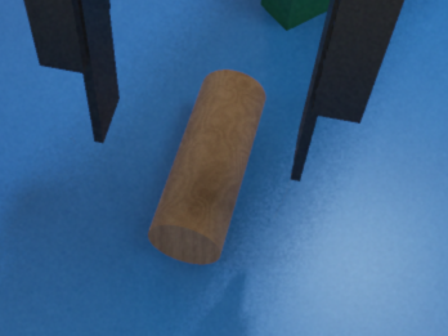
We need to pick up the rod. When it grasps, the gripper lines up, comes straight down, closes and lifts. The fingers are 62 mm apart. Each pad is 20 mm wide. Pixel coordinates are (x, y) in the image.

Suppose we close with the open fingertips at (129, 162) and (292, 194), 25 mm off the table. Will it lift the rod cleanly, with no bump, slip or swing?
No.
